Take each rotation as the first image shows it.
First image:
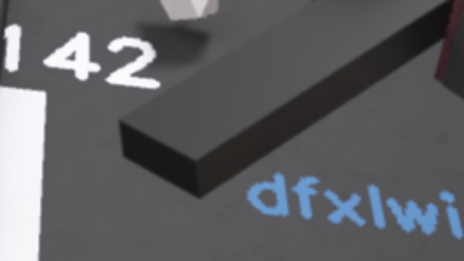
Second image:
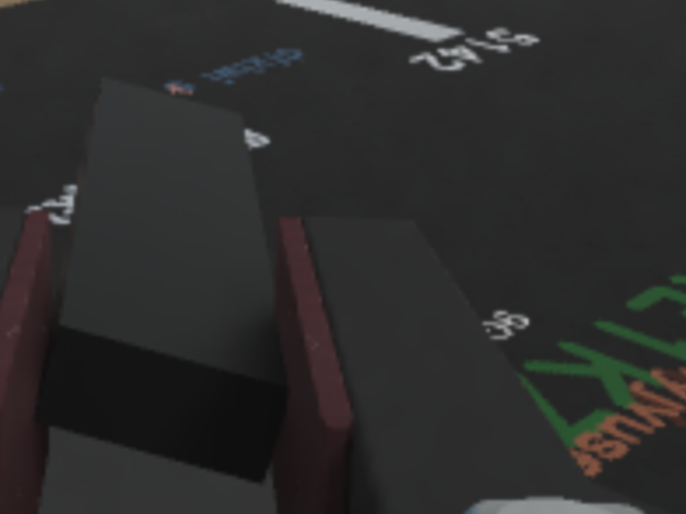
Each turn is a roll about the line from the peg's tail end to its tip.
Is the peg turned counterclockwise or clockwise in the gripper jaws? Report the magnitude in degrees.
counterclockwise, 14 deg

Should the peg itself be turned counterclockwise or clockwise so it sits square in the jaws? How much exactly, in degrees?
clockwise, 14 deg
